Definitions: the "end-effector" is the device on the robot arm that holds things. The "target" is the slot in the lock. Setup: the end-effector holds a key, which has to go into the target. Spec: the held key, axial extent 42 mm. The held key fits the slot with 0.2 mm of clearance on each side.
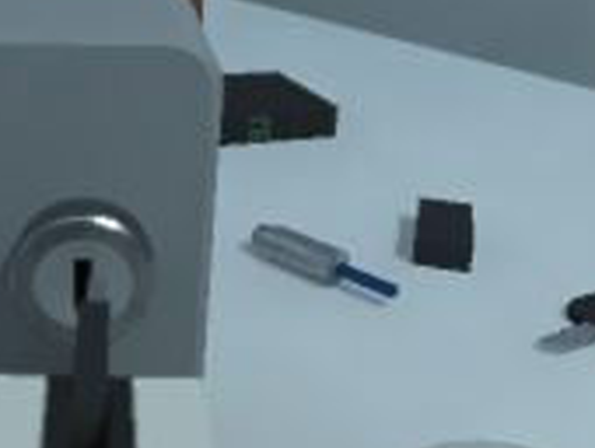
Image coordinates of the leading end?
(97, 292)

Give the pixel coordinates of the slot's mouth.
(83, 284)

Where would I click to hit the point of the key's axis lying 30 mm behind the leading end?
(90, 437)

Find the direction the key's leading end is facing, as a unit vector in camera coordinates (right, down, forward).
[0.03, -0.35, 0.94]

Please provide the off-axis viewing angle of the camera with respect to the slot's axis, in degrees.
28°

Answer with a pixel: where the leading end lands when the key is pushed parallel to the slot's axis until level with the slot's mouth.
(97, 277)

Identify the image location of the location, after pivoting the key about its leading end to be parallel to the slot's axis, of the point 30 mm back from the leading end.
(97, 437)

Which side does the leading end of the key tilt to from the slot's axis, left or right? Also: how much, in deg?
right, 1°

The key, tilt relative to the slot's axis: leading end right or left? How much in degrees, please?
right, 1°
